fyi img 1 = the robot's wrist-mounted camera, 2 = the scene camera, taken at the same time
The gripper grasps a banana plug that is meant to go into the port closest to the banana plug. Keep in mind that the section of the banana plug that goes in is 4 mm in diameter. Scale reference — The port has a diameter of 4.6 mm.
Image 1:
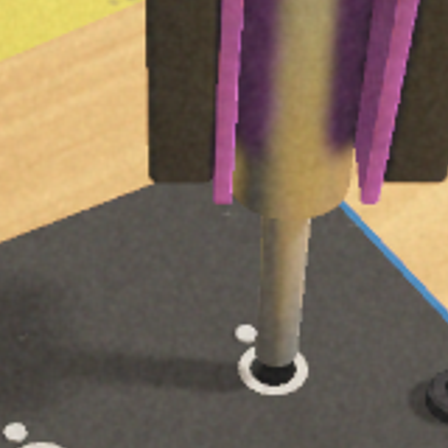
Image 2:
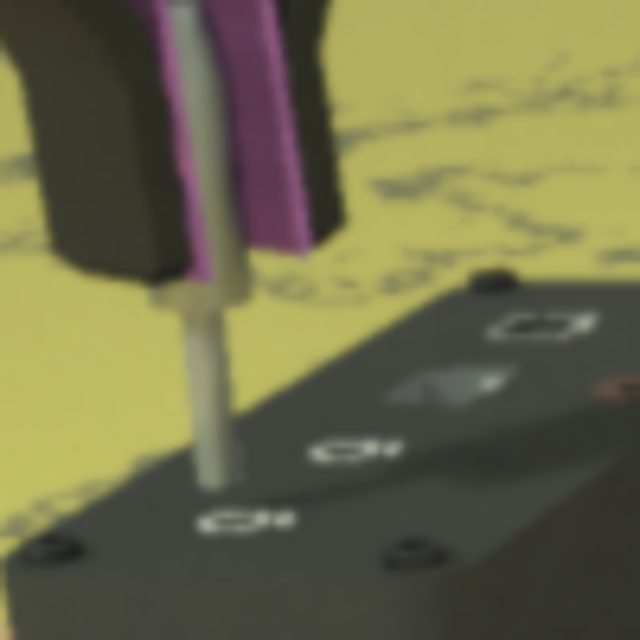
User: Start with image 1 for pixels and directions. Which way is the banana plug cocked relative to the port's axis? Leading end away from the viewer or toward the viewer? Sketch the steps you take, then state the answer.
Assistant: If it were straight, the banana plug would be seen about 45° from end-on
It's seen about 48° from end-on
Its rear end leans 48 - 45 = 3° away from the viewer, so its leading end points toward the viewer
Final answer: Toward

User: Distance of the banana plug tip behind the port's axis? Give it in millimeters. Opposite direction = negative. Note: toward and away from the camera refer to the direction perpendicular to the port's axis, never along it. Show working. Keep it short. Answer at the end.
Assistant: Image 1: leading end at (275, 356), port at (273, 368)
Image 2: leading end at (221, 486), port at (234, 521)
Let g be the gap along the axis, d the offset away from image 1's camera, and s the offset to the right in image 1
s ≈ 0.1 mm
In image 1 it looks 1.1 mm out along the axis: 0.7 g + 0.71 d = 1.1
In image 2 it looks 3.4 mm out along the axis: 0.97 g - 0.22 d - 0.11 s = 3.4
Solving: g = 3.2 mm, d = -1.6 mm
Final answer: -1.6

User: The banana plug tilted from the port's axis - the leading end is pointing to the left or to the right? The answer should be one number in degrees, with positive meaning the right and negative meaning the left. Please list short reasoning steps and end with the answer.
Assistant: Leading end at (275, 356)
30 mm back along its center line: (301, 25)
If it were straight, that would be at (309, 37)
The difference has a component of 9.7 px to the left
At about 14.2 px/mm, that's 9.7 / 14.2 = 0.7 mm
Its rear end leans asin(0.7 / 30) = 1° that way, so its leading end points to the right
Final answer: +1
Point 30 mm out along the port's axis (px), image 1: (305, 67)
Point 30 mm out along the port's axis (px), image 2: (187, 205)
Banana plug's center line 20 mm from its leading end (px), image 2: (199, 278)
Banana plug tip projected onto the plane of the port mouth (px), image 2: (225, 519)
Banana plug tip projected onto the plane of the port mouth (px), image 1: (272, 380)

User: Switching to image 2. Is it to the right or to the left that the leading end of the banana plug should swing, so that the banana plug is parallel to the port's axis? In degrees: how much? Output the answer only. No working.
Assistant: Right, 2°

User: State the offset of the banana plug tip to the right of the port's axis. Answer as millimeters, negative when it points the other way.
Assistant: -0.8
